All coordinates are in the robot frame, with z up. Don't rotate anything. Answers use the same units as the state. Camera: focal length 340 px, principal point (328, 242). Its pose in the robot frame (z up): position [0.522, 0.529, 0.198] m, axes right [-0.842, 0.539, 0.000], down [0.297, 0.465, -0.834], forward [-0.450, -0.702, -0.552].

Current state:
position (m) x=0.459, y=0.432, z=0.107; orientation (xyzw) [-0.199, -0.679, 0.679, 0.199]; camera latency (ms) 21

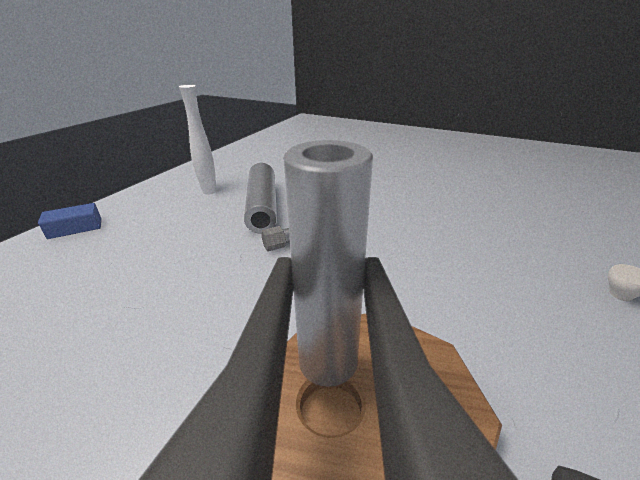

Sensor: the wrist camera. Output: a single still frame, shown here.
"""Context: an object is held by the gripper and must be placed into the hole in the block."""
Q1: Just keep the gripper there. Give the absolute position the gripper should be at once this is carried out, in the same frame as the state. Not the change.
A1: x=0.459, y=0.432, z=0.107
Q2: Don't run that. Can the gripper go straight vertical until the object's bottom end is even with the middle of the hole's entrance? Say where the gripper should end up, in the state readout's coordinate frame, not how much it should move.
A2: x=0.459, y=0.432, z=0.096
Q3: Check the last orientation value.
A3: [-0.199, -0.679, 0.679, 0.199]
